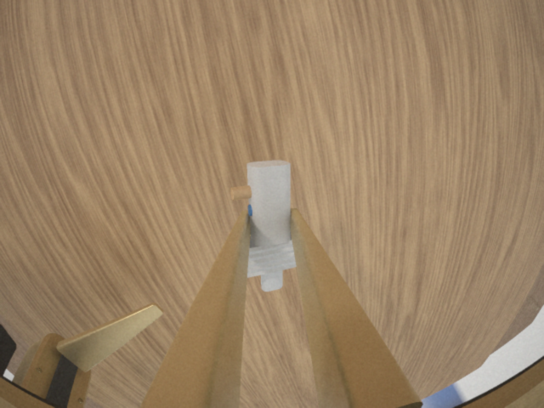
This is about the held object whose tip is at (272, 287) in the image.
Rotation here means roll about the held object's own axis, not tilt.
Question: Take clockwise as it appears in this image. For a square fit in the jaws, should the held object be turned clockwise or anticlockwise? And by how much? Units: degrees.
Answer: 19 degrees clockwise
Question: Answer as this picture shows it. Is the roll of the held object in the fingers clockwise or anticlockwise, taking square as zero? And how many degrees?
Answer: 19 degrees anticlockwise
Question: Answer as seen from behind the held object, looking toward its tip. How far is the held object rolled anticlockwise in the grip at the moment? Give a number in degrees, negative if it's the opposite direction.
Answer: +19
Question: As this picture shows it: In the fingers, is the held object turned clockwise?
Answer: no
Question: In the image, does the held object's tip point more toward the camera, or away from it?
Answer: away
